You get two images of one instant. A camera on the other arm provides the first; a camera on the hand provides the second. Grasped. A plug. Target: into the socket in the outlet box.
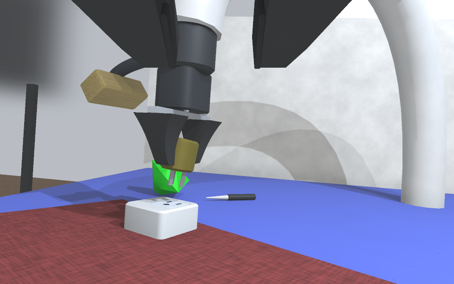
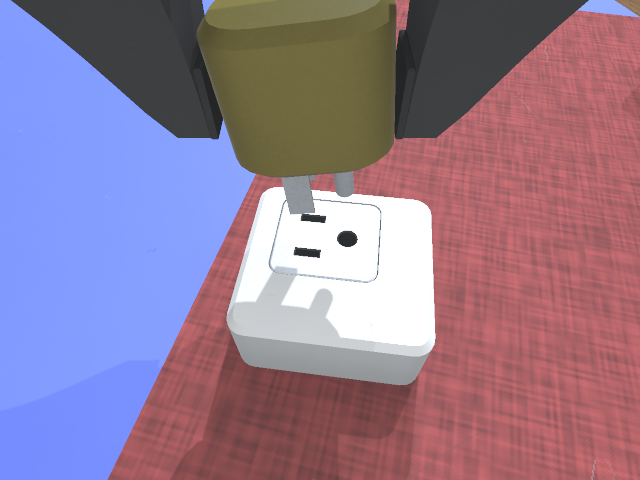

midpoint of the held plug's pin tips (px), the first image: [173, 185]
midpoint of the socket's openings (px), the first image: [170, 203]
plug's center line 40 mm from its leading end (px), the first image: [181, 146]
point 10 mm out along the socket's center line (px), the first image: [171, 193]
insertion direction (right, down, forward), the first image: [-0.07, 1.00, 0.01]
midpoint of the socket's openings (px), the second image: [327, 236]
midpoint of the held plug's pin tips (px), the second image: [322, 194]
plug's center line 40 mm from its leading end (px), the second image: [299, 41]
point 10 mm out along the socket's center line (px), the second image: [327, 215]
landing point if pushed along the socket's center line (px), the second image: [322, 234]
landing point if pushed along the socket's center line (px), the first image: [171, 203]
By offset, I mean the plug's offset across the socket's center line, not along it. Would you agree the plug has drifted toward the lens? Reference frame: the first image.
No
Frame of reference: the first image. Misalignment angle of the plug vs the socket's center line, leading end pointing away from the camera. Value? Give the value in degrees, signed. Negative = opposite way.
-2
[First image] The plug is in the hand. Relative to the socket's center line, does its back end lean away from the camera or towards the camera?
away
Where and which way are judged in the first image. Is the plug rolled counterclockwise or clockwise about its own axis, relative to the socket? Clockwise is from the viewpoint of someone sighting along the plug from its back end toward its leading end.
counterclockwise
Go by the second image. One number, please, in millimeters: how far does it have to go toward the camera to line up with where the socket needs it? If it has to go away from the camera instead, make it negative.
+1 mm
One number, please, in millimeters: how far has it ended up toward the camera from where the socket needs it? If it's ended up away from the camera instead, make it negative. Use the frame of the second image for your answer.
-1 mm
